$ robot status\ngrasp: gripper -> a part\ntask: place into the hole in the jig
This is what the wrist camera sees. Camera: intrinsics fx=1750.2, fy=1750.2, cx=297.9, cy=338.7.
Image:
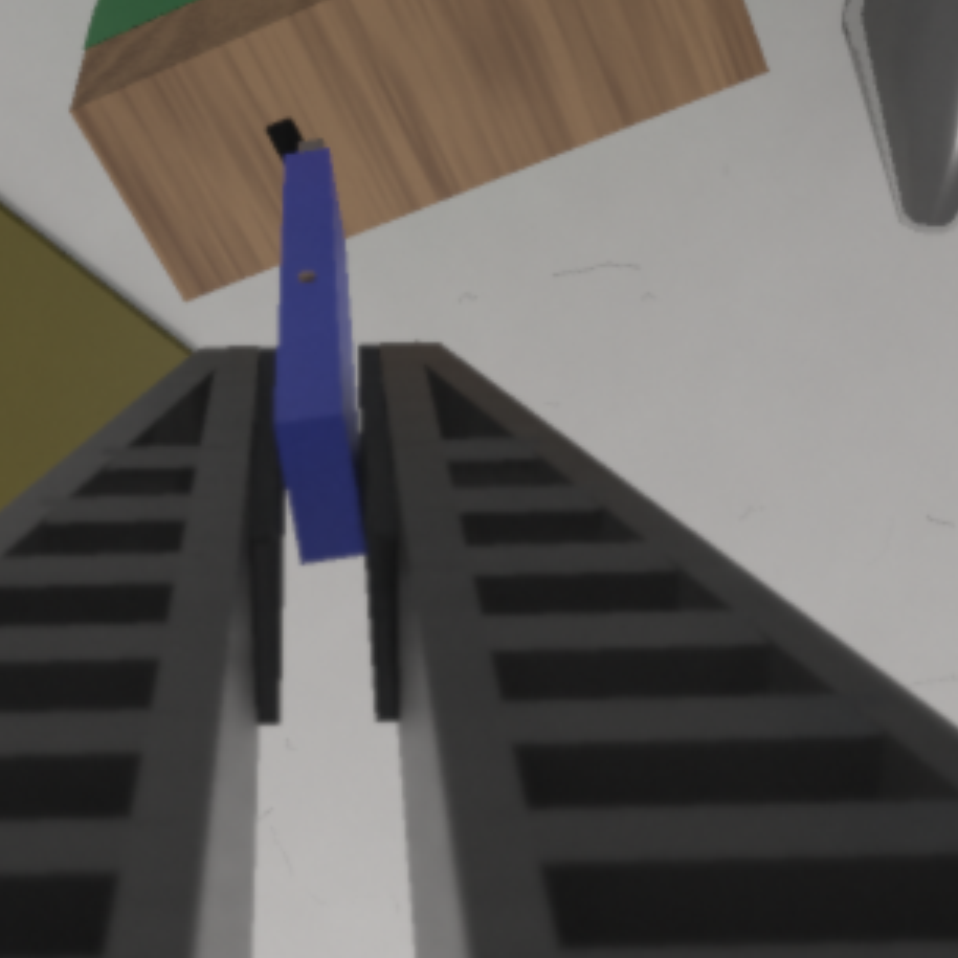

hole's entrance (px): (288, 142)
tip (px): (314, 163)
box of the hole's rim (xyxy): [263, 115, 313, 169]
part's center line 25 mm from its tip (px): (316, 244)
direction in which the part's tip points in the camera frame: [0.00, -0.37, 0.93]
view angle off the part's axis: 16°
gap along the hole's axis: 11.1 mm
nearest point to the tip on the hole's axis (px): (286, 196)
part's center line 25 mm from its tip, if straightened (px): (314, 304)
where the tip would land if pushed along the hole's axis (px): (315, 110)

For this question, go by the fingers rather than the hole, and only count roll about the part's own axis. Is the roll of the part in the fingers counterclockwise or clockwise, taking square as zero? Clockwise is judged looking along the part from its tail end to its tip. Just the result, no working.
counterclockwise

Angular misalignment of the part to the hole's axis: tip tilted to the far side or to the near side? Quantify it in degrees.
far side, 13°

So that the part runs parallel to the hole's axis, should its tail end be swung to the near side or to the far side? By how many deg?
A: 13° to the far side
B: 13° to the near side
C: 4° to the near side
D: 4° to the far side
A

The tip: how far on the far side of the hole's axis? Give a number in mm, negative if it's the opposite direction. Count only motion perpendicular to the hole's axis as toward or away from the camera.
-3.8

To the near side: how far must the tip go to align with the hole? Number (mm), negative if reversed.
-3.8

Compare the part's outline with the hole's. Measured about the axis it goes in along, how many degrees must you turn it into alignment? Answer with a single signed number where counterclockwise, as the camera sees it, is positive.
+16 degrees
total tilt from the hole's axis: 13°
